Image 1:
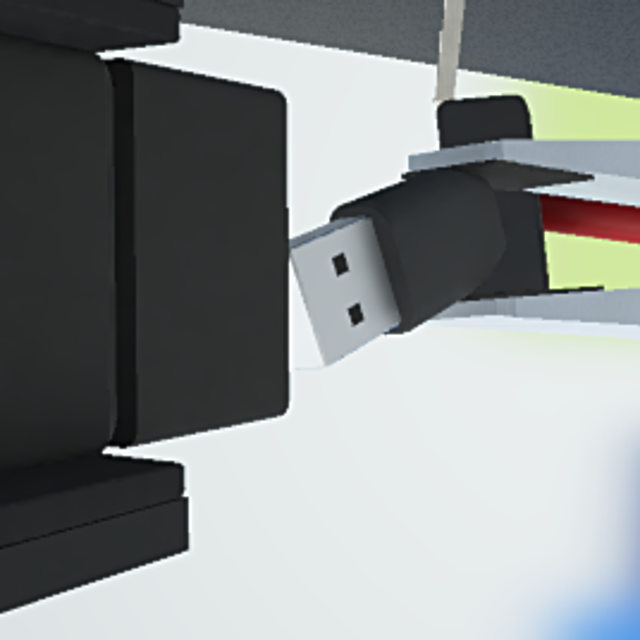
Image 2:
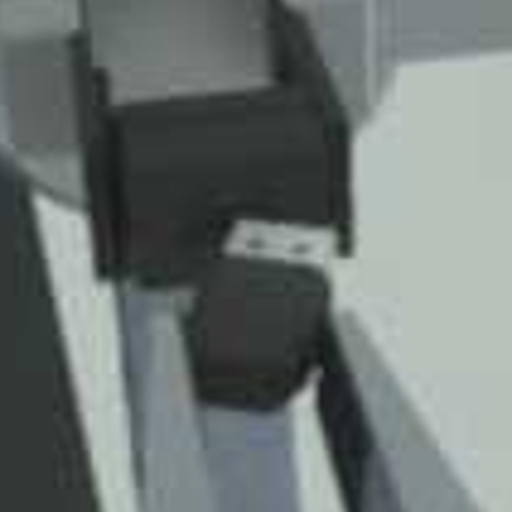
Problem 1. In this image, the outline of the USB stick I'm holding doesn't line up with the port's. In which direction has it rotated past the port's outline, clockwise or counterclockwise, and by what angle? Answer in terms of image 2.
Clockwise, 5°.
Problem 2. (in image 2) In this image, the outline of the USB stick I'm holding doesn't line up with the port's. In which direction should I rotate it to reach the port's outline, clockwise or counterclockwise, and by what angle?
Counterclockwise, 5°.
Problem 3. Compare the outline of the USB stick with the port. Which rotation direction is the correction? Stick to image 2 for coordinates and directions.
Counterclockwise
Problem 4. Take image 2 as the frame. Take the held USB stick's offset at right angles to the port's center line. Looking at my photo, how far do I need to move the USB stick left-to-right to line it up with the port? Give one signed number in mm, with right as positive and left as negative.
-6 mm
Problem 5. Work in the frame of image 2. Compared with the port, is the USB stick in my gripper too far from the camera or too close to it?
It's too close to the camera.
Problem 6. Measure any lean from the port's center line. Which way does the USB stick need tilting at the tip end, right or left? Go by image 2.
Left
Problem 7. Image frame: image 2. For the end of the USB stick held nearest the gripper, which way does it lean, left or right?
left
